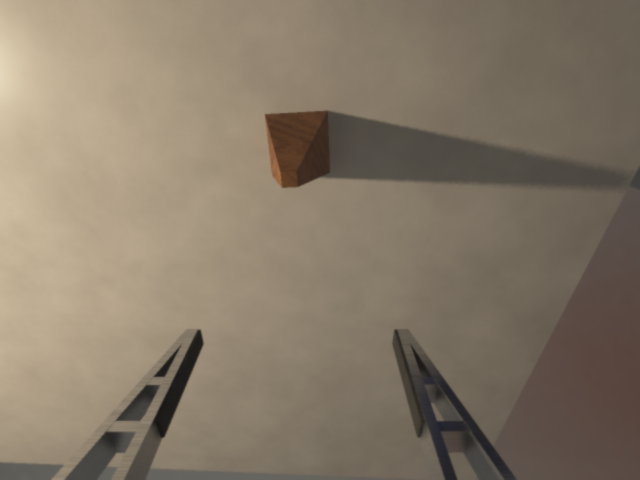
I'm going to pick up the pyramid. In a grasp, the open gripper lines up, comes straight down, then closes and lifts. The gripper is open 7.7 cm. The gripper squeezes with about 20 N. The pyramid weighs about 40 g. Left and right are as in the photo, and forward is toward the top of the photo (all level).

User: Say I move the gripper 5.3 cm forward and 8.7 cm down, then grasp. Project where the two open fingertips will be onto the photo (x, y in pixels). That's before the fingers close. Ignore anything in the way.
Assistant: (235, 154) and (371, 155)

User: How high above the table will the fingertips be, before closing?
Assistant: 5.6 cm

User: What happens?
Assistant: It's held firmly, and lifts cleanly.

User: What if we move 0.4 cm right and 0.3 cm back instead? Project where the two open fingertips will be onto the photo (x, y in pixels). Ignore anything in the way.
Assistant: (212, 341) and (401, 341)

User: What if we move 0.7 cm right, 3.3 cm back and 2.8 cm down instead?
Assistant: (242, 346) and (389, 346)

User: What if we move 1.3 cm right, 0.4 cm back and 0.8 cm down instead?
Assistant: (239, 330) and (419, 330)

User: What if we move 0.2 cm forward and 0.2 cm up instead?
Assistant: (200, 335) and (394, 335)

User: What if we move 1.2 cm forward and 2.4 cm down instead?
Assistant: (214, 279) and (385, 279)

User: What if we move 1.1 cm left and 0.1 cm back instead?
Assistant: (174, 337) and (364, 337)

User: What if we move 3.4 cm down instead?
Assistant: (223, 287) and (379, 287)
